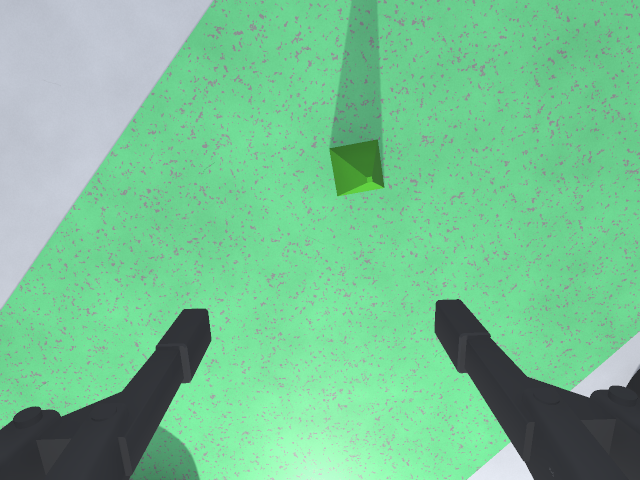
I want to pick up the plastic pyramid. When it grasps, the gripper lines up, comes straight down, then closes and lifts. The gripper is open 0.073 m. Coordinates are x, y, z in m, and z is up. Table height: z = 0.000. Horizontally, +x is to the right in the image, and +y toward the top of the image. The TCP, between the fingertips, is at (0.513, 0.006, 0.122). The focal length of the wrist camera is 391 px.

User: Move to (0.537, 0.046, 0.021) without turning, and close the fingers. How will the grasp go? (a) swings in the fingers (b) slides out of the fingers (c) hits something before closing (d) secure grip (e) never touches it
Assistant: d
